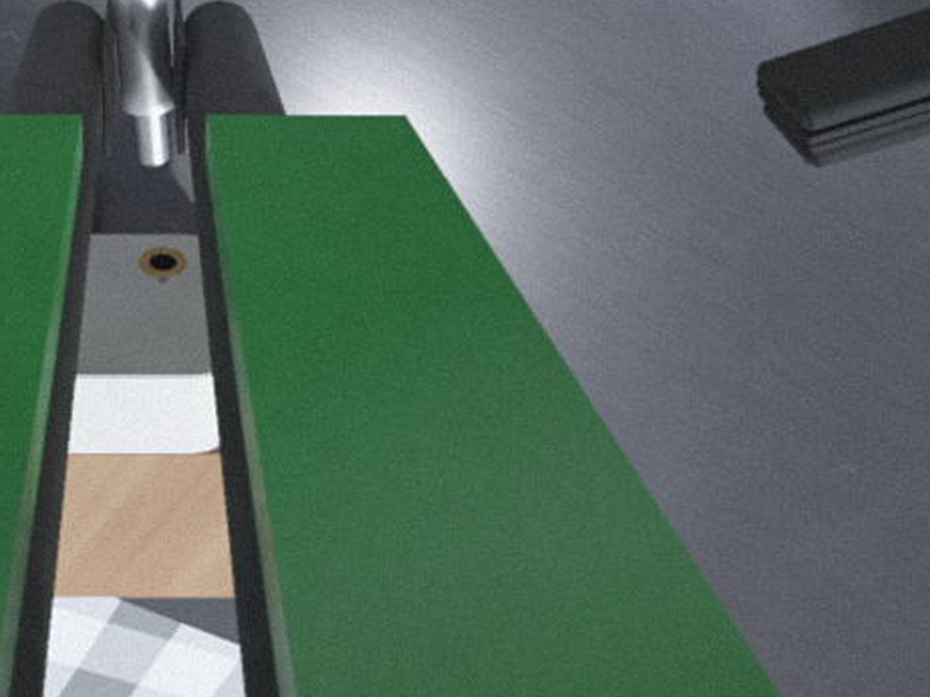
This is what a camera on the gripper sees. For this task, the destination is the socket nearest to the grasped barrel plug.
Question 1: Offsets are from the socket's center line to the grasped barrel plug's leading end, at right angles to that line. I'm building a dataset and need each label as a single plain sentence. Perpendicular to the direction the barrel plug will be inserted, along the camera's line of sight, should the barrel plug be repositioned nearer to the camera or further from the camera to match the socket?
It should be repositioned further from the camera.
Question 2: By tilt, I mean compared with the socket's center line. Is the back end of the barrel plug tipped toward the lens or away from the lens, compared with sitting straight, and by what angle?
Away from the lens, 5°
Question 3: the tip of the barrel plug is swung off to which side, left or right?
right
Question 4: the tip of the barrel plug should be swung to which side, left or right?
left
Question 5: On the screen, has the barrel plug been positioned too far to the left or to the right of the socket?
It has been positioned too far to the left.
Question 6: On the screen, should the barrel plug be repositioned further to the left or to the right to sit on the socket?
It should be repositioned further to the right.
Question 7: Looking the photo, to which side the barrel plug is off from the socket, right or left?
Left
